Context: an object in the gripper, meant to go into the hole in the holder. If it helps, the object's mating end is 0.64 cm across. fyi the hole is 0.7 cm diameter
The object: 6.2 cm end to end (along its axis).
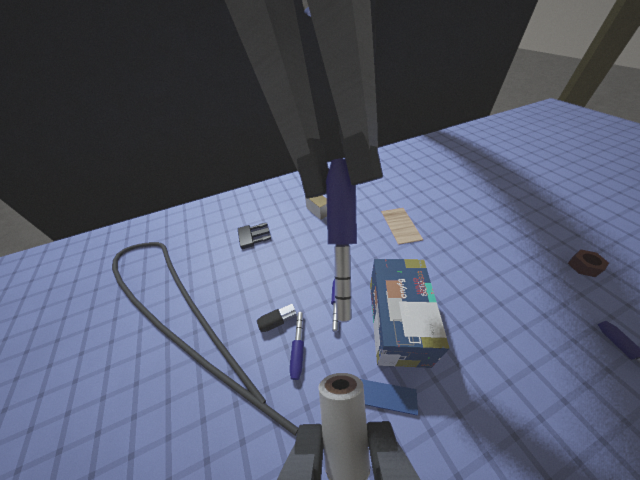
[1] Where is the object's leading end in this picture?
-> (343, 320)
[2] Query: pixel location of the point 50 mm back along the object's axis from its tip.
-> (341, 191)
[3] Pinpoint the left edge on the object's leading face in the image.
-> (338, 320)
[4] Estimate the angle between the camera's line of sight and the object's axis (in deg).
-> 70°
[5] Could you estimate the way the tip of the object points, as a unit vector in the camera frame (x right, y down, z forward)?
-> [0.02, 1.00, 0.04]
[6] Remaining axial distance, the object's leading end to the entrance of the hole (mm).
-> 25.1 mm
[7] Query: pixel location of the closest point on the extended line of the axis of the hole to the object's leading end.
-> (335, 320)
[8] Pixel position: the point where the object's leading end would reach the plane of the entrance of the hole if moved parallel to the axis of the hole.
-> (349, 384)
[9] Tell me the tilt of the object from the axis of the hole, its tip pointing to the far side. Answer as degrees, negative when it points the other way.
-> 2
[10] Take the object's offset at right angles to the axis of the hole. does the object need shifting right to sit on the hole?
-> no
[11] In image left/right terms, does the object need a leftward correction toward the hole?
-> Yes
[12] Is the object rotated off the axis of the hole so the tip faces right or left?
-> Left
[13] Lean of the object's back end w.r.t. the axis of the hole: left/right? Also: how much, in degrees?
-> Right, 4°
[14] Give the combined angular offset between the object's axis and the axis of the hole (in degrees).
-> 4°
